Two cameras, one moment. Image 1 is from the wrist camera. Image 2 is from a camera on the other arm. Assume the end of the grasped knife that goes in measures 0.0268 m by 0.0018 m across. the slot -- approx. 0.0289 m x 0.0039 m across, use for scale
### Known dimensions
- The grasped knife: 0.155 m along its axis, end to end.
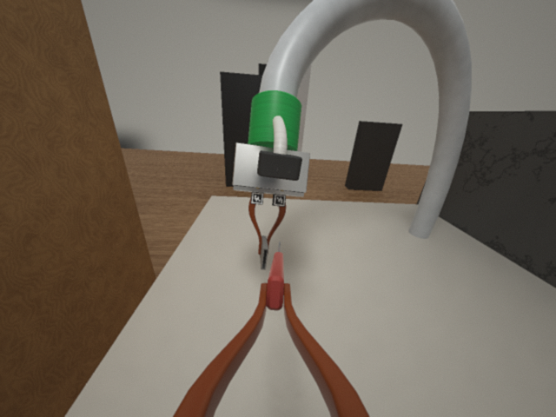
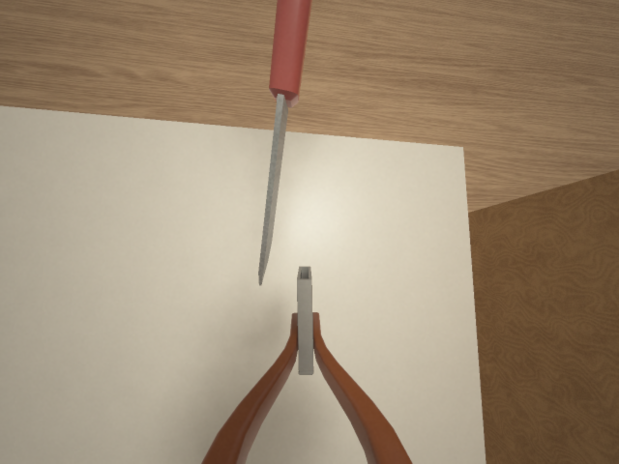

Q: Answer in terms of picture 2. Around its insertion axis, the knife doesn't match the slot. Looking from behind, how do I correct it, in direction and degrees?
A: Clockwise by 3°

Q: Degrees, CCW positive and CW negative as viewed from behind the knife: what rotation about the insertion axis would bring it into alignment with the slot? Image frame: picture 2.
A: -3°

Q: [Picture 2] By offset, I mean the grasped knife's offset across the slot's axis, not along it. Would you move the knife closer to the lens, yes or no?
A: No

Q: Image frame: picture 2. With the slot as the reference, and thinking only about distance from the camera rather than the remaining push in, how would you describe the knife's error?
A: Closer to the camera than the target

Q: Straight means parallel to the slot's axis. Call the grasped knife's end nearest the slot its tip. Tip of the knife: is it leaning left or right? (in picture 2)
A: Left.

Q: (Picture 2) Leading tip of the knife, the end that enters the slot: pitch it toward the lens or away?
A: Toward the lens

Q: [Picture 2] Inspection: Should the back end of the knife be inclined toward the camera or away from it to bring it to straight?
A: The back end should be inclined 20° away from the camera.

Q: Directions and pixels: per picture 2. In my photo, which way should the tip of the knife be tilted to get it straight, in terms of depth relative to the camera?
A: Toward the camera

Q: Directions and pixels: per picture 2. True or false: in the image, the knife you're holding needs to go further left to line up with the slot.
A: False
